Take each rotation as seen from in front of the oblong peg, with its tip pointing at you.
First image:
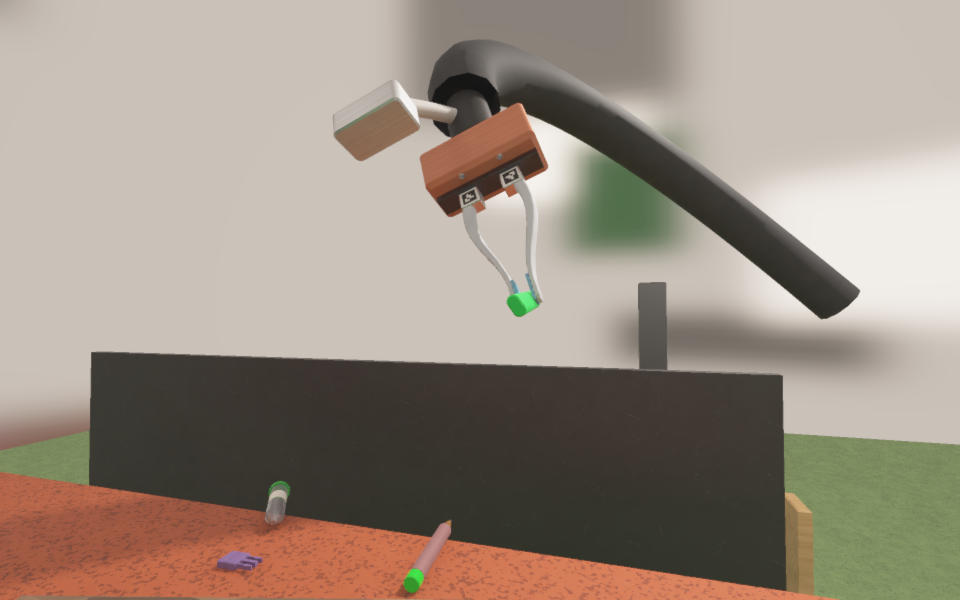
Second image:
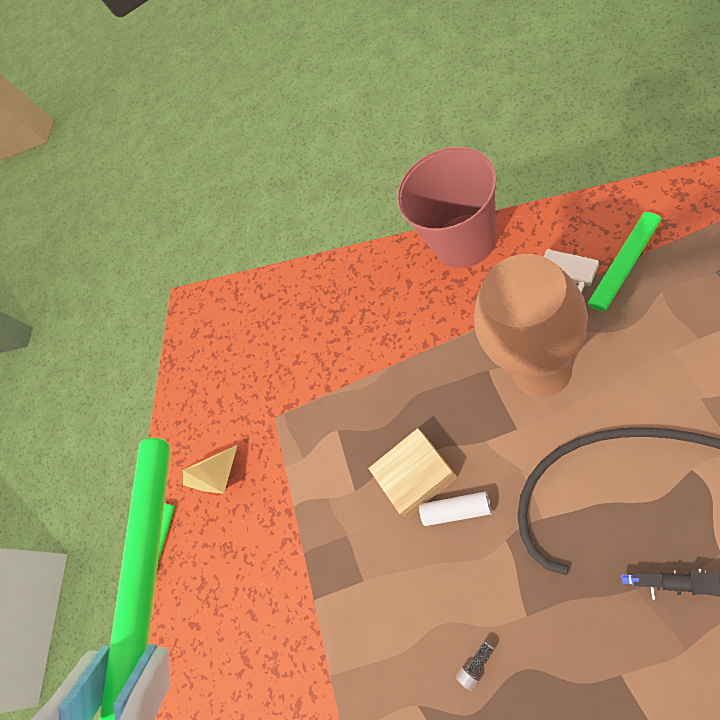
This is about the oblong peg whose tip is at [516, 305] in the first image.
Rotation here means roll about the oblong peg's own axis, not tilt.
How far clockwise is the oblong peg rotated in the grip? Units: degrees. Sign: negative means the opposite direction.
-12
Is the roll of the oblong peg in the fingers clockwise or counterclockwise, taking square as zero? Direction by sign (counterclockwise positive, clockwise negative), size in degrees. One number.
12
